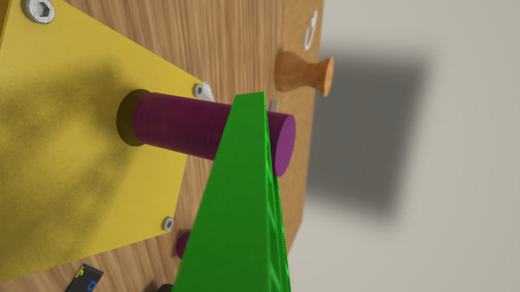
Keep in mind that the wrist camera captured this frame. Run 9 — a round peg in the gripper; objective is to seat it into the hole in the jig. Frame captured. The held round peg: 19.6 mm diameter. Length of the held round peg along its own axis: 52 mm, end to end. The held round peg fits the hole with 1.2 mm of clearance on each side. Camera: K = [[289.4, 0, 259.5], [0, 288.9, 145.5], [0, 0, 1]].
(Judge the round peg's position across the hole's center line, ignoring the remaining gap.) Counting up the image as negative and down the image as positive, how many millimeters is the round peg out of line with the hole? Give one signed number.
-0.8 mm
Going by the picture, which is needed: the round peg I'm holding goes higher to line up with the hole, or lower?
lower
